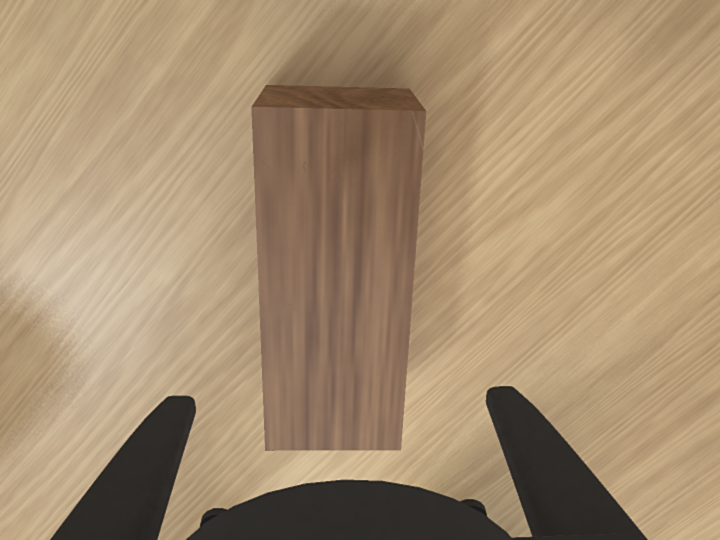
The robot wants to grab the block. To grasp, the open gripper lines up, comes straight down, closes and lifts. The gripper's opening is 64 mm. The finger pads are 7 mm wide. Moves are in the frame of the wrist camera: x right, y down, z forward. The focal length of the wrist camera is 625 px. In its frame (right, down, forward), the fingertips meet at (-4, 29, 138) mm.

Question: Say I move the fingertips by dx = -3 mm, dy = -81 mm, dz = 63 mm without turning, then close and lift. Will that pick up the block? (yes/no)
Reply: yes

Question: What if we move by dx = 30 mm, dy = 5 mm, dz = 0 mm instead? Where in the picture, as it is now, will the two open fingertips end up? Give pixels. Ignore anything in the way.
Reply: (334, 427) and (622, 418)

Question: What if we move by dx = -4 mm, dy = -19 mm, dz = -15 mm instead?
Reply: (157, 322) and (482, 314)
